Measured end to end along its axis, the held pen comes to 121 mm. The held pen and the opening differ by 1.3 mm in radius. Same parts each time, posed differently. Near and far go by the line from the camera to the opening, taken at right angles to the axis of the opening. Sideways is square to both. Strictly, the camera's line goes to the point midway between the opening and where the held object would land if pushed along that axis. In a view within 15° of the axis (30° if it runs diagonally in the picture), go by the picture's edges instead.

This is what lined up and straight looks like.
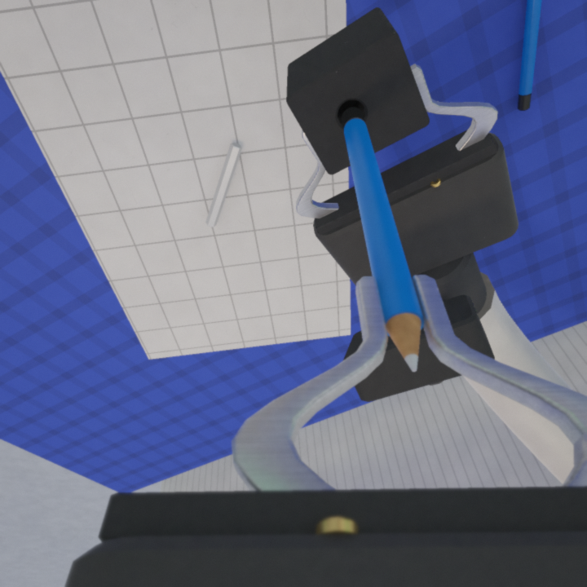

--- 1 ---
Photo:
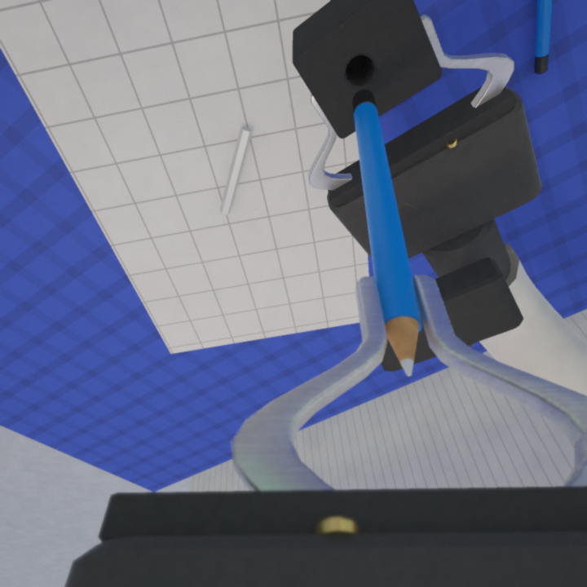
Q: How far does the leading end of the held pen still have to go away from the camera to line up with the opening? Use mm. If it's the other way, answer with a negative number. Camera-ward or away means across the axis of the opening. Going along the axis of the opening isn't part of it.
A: -7
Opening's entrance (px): (360, 71)

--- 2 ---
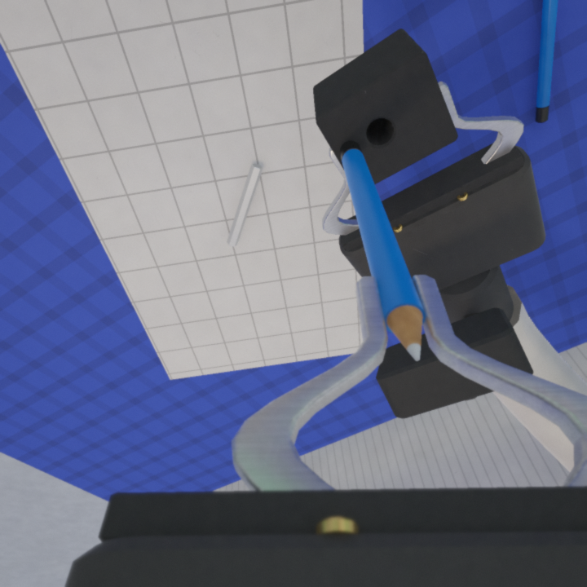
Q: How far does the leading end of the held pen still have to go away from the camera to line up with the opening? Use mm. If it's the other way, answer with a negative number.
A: -2
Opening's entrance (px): (380, 132)
